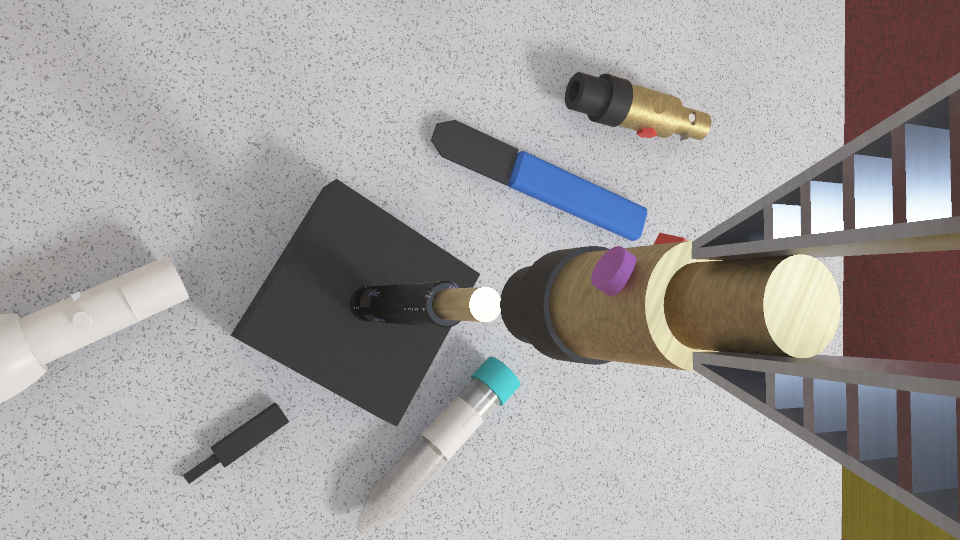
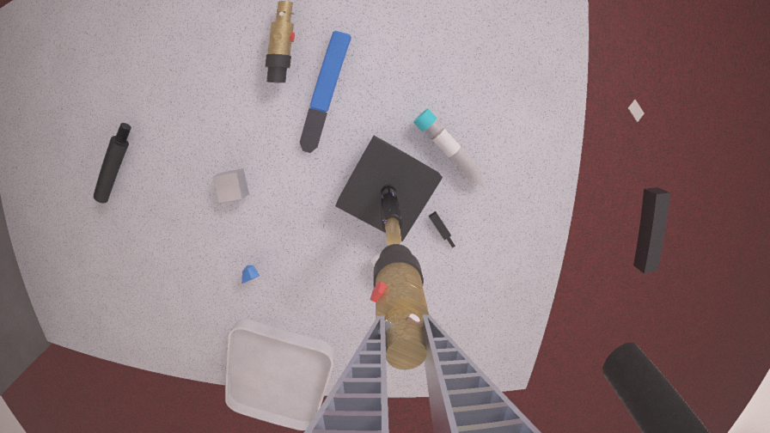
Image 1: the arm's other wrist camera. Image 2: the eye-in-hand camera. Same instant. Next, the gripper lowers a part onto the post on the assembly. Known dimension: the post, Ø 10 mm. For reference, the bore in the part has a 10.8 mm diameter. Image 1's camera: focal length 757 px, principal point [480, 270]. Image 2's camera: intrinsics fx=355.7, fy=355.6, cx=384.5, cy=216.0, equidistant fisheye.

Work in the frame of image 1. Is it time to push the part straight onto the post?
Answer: Yes. It's lined up and straight, so guide it straight on.
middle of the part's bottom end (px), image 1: [534, 304]
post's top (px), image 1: [485, 304]
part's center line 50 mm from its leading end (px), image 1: [660, 305]
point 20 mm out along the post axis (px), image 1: [517, 304]
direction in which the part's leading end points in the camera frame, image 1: [-0.40, 0.04, 0.91]
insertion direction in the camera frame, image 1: [-0.40, 0.04, 0.91]
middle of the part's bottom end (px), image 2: [395, 259]
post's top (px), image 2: [393, 239]
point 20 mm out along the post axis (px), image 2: [395, 252]
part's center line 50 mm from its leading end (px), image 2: [401, 306]
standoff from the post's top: 30 mm
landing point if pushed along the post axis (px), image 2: [393, 239]
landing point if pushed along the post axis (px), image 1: [485, 304]
